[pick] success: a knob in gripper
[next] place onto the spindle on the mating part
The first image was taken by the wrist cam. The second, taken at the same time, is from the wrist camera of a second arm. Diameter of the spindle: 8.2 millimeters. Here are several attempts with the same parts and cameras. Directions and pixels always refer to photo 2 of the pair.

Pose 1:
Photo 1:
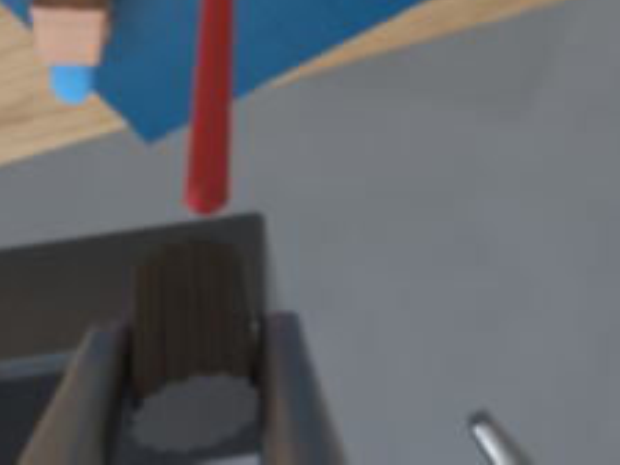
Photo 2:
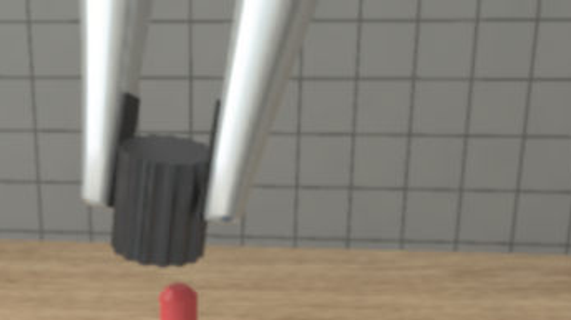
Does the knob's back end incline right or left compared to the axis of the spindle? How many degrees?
6° right

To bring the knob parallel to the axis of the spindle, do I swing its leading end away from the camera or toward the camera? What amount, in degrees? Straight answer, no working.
3° toward

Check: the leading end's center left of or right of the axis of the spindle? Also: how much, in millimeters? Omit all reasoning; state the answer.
4 mm left
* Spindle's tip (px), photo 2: (178, 286)
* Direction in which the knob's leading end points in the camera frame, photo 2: [-0.08, 0.86, 0.51]

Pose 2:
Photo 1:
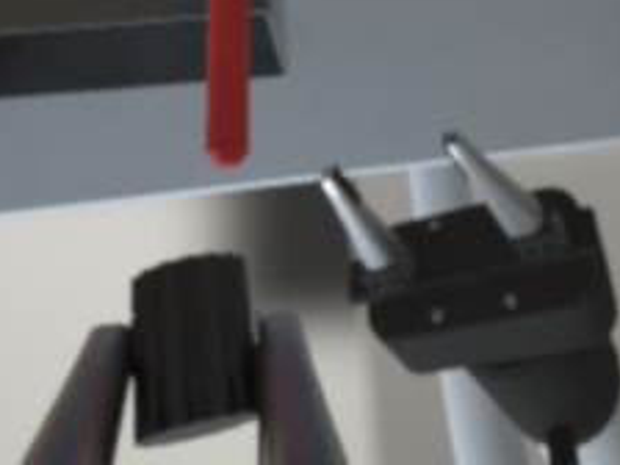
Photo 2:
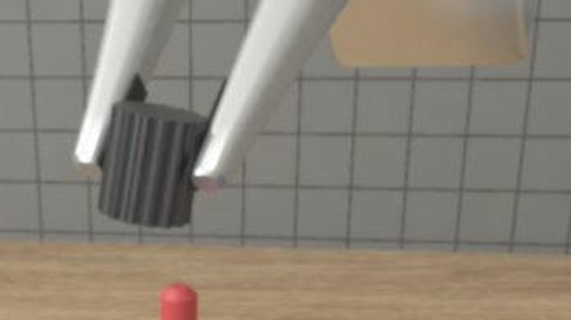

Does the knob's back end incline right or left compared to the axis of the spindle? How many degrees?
10° right

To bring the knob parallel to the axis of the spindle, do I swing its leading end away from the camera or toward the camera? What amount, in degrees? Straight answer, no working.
3° away

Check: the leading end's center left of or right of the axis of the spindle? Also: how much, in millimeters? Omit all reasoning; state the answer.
7 mm left
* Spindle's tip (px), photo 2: (178, 286)
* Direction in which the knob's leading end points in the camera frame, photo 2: [-0.15, 0.90, 0.40]

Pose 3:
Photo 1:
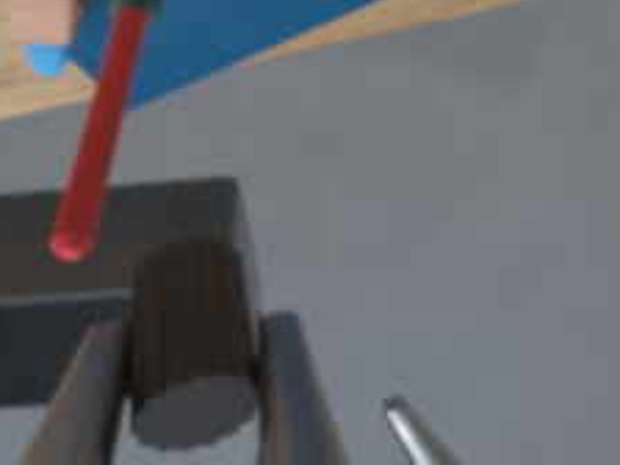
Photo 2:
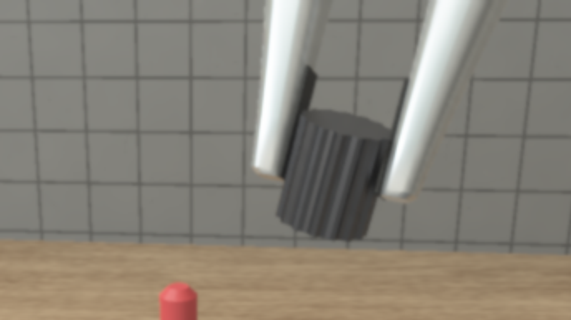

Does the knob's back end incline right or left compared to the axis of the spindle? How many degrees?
12° right

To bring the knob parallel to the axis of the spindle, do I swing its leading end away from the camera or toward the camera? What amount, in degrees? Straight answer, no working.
1° toward

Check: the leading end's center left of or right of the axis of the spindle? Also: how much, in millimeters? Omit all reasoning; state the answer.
30 mm right
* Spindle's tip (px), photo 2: (178, 286)
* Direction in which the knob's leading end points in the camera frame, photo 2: [-0.18, 0.85, 0.49]

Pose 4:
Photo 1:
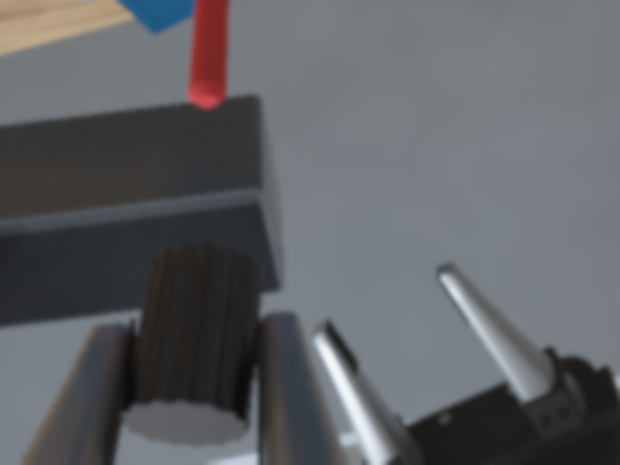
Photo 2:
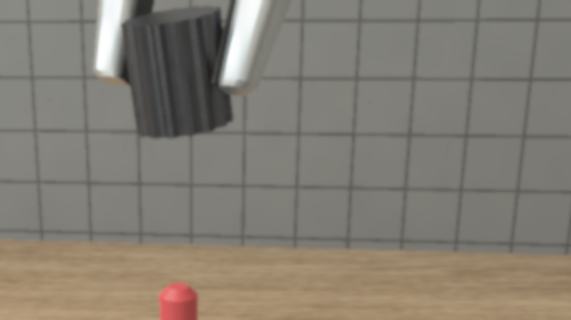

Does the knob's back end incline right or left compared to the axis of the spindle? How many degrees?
7° left

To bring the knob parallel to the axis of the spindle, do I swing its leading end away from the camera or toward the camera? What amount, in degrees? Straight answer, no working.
1° away

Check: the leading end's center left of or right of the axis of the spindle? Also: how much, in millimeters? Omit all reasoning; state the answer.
2 mm right
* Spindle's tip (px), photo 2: (178, 286)
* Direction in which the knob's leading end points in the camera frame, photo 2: [0.15, 0.89, 0.43]

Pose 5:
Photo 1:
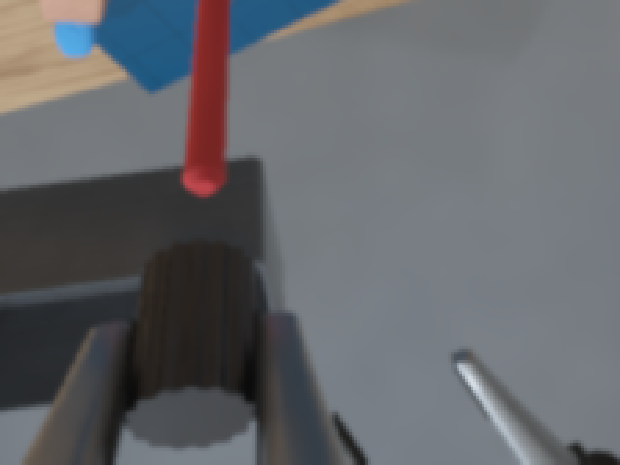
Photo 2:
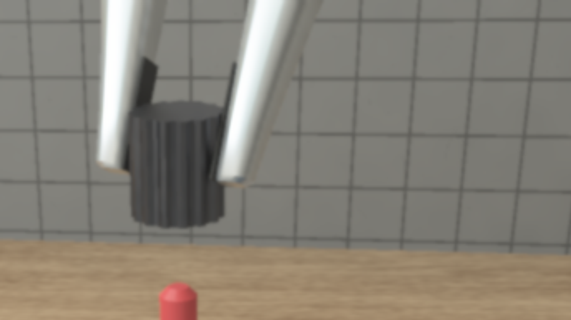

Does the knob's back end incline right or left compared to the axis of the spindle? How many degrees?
0°

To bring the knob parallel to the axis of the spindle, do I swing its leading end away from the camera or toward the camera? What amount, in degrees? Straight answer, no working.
0°

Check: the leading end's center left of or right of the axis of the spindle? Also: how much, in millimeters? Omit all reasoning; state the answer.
0 mm
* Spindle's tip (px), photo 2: (178, 286)
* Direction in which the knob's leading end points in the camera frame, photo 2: [0.03, 0.89, 0.46]

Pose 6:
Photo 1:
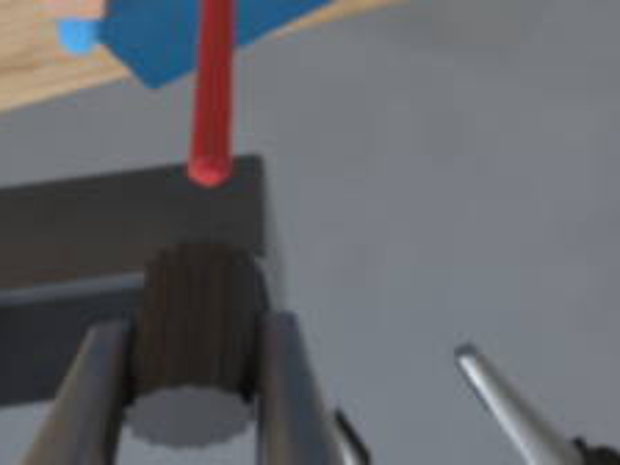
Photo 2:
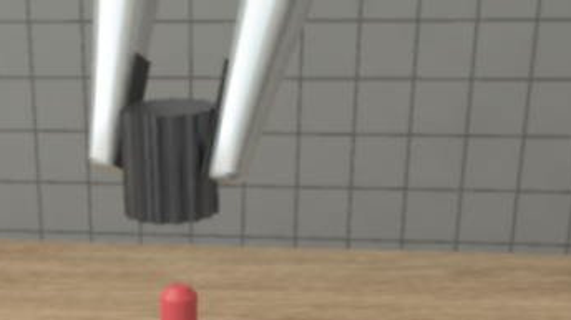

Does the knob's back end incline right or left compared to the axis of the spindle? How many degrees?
1° left

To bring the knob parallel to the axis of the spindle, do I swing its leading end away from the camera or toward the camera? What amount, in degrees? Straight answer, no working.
2° away

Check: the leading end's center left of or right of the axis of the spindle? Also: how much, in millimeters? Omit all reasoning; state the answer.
1 mm left
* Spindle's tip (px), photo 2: (178, 286)
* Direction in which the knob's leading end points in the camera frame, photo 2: [0.05, 0.90, 0.43]
